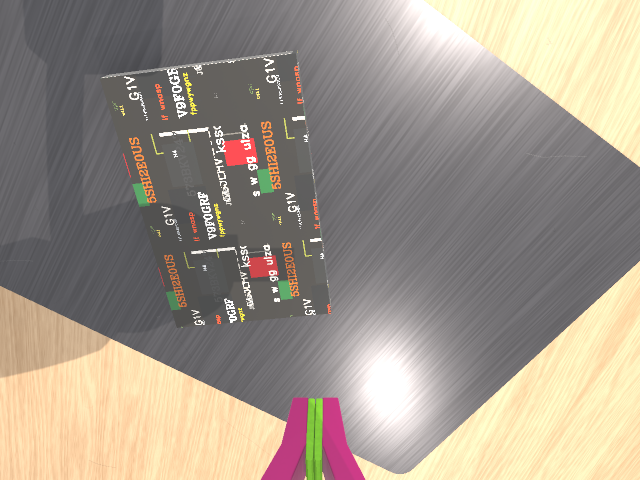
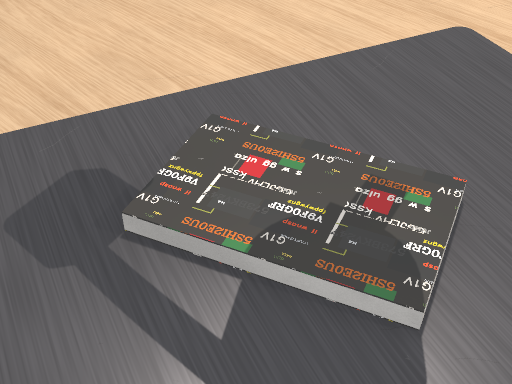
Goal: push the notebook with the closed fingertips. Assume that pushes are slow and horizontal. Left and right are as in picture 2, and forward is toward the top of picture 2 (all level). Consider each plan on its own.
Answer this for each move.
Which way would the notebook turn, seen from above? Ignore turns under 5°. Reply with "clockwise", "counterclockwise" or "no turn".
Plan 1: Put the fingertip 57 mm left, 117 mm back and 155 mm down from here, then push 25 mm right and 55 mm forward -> no turn
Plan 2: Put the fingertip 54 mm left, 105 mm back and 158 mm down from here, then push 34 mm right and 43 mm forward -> counterclockwise
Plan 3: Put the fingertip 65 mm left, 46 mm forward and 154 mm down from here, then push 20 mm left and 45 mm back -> counterclockwise
